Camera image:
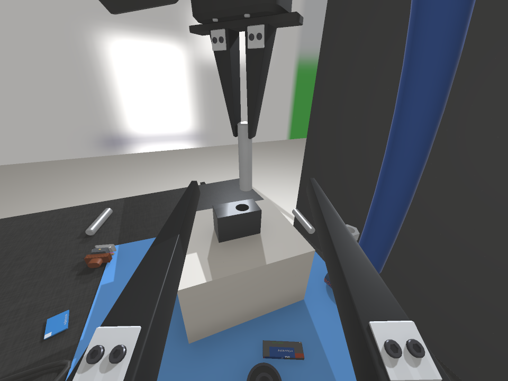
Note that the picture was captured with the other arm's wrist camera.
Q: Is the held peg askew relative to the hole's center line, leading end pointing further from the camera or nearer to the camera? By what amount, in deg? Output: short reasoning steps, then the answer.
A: If it were straight, the held peg would be seen about 63° from end-on
It's seen about 61° from end-on
Its tail end leans 63 - 61 = 2° nearer to the camera, so its leading end points further from the camera
Final answer: further, 2°
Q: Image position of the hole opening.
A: (242, 207)
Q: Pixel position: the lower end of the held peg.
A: (245, 189)
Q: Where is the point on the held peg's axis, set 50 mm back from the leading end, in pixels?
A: (245, 156)
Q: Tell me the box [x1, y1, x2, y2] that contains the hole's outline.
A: [235, 203, 249, 211]
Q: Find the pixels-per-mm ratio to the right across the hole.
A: 0.7
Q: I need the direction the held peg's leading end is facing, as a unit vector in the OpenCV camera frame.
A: [-0.01, 0.87, 0.50]
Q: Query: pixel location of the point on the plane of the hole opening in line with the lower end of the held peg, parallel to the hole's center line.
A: (245, 204)
